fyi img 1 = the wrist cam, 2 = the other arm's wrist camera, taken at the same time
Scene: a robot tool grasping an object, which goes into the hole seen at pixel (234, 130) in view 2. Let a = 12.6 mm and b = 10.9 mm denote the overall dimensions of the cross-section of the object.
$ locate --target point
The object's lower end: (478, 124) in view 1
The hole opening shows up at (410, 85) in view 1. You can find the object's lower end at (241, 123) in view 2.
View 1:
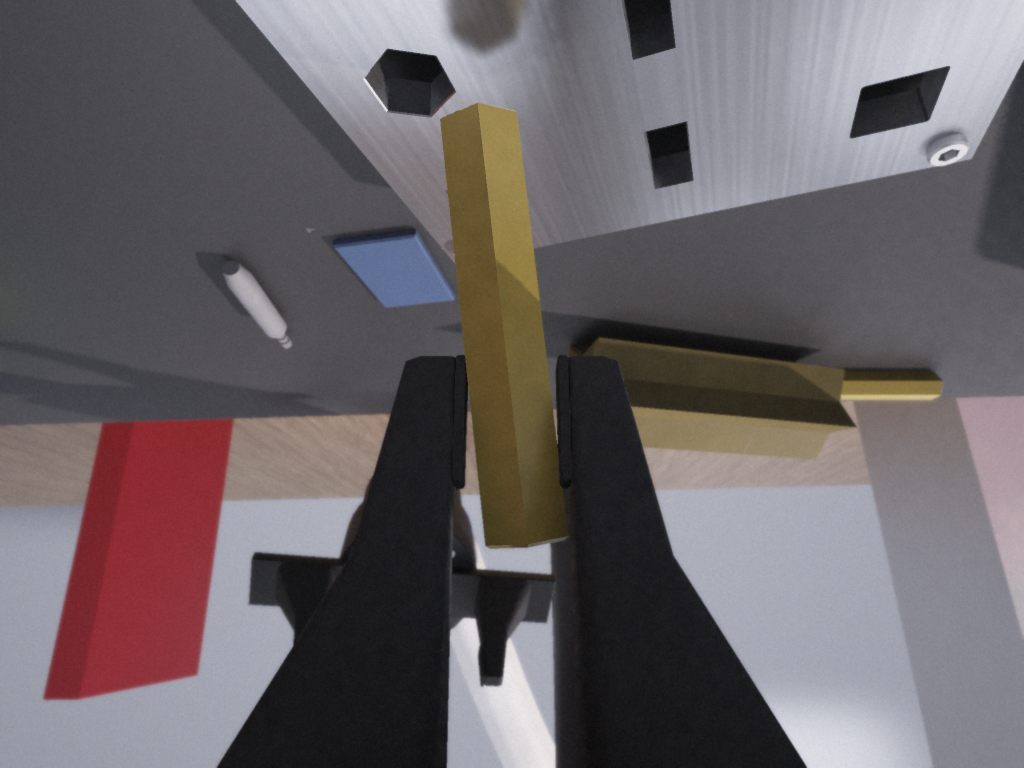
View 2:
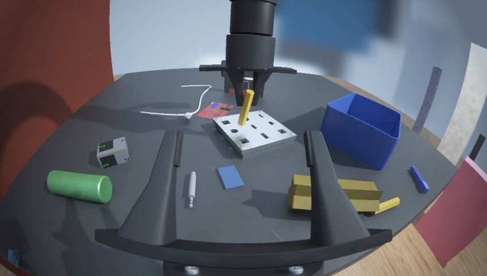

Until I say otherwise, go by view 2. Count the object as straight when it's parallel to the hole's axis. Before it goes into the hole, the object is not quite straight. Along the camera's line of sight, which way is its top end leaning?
Toward the camera

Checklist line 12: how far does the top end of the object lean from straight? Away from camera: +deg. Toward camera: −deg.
-12°

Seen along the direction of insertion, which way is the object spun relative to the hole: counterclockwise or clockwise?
It's spun clockwise.

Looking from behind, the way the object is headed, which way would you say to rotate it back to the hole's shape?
Counterclockwise.

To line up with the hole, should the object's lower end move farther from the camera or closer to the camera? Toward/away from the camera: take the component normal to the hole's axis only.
Closer
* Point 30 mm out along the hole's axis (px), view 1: (402, 251)
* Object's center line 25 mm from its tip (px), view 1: (497, 290)
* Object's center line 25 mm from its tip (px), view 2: (244, 111)
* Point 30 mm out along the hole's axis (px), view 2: (235, 113)
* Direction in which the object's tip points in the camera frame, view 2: [-0.21, 0.70, 0.68]
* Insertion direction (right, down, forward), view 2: [-0.08, 0.85, 0.53]
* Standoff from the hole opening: 10.6 mm
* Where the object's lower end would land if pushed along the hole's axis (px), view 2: (240, 129)
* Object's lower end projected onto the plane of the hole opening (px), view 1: (478, 68)
